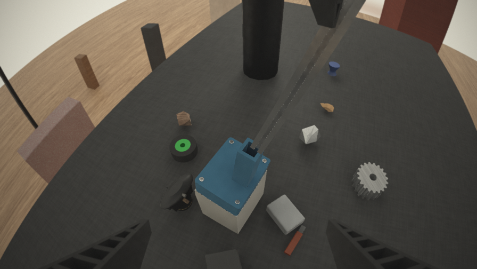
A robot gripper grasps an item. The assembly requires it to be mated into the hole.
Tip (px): (258, 146)
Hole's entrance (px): (251, 149)
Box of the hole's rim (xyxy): [242, 141, 260, 157]
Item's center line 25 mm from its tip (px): (270, 128)
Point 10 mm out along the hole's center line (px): (253, 142)
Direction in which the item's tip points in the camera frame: [-0.24, 0.51, 0.82]
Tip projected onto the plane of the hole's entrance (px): (256, 152)
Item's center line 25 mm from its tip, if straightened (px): (265, 125)
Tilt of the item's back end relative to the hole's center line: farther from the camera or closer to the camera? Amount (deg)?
2.3° closer
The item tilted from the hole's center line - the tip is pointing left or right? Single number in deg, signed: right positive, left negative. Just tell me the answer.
-8.7
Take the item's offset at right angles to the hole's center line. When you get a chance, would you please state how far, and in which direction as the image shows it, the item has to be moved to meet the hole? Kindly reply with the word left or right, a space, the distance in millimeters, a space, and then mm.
left 4.5 mm
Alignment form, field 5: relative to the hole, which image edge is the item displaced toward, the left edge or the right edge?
Right edge
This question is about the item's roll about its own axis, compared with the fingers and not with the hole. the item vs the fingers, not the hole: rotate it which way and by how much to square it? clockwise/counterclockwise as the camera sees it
clockwise, 19.3°
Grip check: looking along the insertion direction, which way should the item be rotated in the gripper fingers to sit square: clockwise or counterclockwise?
Clockwise
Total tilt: 9.0°
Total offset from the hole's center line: 4.7 mm
